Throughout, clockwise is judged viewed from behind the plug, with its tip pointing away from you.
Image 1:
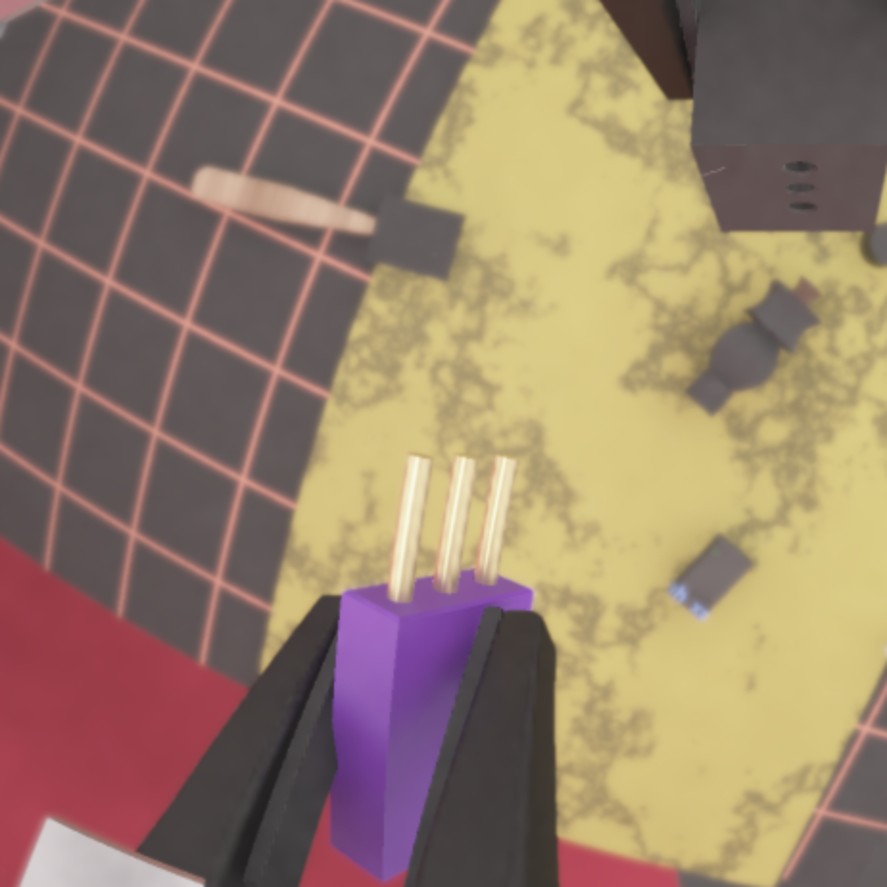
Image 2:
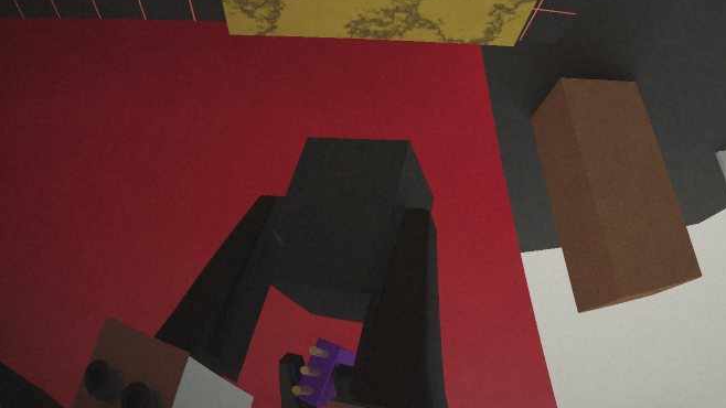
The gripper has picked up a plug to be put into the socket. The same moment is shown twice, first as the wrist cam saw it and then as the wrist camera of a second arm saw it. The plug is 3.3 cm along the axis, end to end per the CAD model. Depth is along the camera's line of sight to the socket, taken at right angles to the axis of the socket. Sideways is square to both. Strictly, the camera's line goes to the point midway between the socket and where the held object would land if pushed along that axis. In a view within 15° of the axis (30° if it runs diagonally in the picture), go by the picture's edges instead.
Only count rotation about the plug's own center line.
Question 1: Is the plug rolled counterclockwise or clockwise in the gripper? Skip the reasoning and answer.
counterclockwise
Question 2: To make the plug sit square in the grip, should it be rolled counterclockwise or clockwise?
clockwise
